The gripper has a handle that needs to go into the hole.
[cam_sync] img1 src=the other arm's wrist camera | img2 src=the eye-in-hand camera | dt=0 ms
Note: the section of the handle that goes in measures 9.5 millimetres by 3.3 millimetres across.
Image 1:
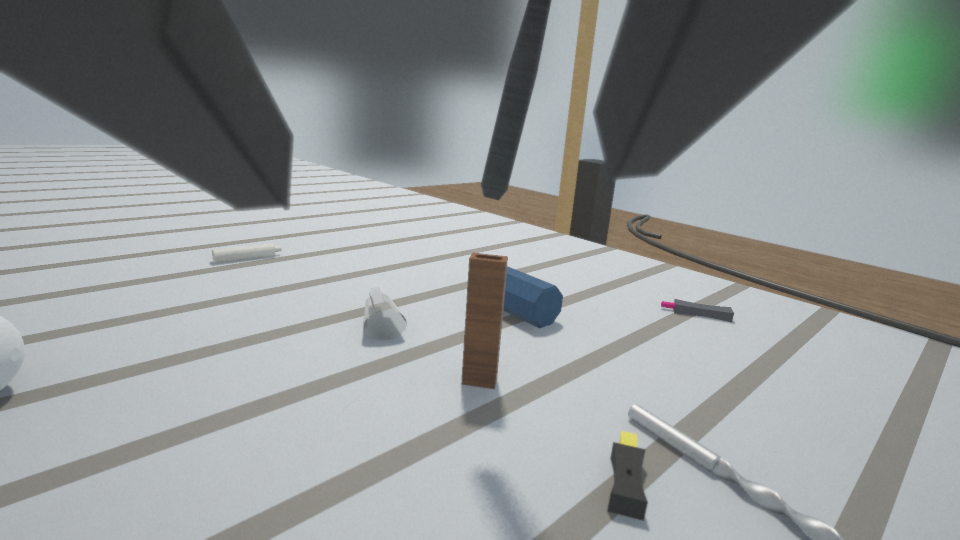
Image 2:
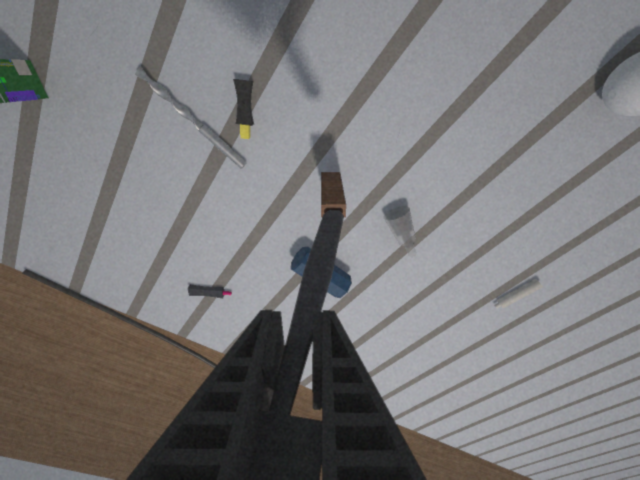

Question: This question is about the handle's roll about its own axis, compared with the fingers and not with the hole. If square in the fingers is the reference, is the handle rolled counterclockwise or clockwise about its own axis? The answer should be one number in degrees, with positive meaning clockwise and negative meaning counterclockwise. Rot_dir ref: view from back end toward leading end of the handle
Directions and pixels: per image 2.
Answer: -3

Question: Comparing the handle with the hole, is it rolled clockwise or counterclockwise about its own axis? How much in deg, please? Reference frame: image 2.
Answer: Counterclockwise, 2°

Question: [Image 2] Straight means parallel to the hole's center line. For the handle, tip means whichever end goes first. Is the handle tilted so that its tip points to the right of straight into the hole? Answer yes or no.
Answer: yes

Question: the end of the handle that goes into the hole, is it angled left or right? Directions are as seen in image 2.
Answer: right

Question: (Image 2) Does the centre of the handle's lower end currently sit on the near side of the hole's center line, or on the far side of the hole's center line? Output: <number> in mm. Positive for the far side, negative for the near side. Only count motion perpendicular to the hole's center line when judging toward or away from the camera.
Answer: -12.1

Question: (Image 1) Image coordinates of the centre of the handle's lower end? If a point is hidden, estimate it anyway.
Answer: (491, 198)

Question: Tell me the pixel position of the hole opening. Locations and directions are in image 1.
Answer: (488, 257)

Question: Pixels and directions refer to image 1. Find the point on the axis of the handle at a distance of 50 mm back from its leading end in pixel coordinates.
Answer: (528, 46)

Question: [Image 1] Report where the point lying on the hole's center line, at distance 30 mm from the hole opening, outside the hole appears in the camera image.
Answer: (494, 179)

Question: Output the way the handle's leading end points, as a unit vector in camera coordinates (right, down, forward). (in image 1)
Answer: [-0.23, 0.92, 0.32]

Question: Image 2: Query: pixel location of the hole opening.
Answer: (333, 211)

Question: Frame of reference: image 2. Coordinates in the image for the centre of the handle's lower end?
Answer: (334, 212)

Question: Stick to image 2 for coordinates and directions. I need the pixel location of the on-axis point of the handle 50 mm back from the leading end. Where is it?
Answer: (313, 288)

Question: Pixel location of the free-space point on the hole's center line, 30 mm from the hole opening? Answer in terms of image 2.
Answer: (335, 240)

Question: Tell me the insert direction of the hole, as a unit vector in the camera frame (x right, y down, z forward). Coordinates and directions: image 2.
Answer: [0.01, -0.54, 0.84]

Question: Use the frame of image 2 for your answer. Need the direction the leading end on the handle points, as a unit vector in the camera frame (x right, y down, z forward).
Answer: [0.17, -0.54, 0.82]

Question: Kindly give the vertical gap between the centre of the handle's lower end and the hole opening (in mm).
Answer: 25.3 mm

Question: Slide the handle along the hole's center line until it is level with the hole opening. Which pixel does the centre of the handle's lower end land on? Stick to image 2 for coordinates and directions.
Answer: (332, 190)

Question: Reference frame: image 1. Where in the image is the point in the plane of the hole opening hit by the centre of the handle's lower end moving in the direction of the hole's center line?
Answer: (486, 266)
